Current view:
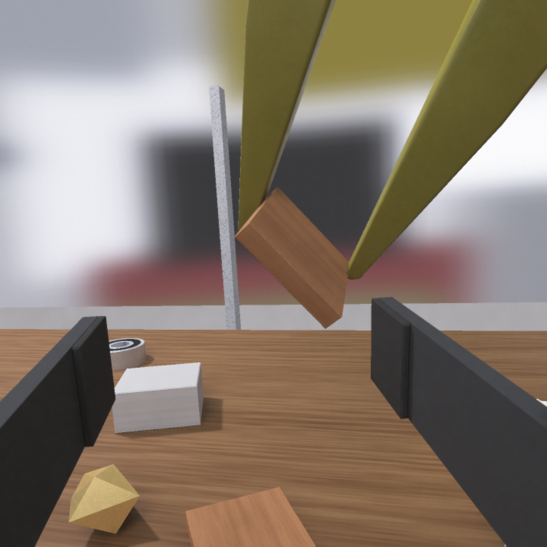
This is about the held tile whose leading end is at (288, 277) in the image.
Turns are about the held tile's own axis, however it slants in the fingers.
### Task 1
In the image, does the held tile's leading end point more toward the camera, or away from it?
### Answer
Toward

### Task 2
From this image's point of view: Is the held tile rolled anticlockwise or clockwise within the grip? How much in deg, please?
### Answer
26° clockwise
